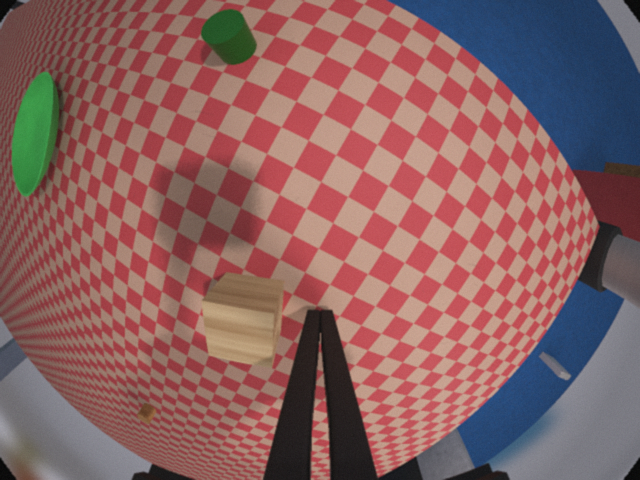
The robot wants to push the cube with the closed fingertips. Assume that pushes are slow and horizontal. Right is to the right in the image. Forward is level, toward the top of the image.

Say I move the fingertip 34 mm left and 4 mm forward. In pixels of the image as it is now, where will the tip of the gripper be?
(269, 311)

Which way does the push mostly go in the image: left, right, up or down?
left

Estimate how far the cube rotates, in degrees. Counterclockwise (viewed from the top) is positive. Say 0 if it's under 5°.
0

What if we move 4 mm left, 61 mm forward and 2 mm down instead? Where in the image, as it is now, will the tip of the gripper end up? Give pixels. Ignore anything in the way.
(313, 228)

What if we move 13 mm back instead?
(320, 332)

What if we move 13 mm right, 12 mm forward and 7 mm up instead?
(341, 307)

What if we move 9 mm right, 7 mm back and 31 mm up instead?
(334, 355)
